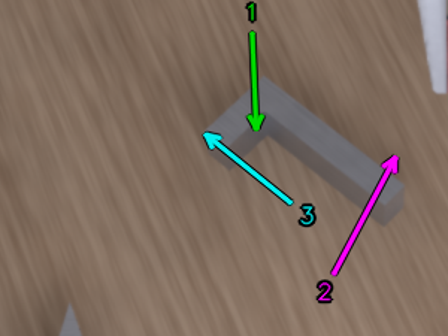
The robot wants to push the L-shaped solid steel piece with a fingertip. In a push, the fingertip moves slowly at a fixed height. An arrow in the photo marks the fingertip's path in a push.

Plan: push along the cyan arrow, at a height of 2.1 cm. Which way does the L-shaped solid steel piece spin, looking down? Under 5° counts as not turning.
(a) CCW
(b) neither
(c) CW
c
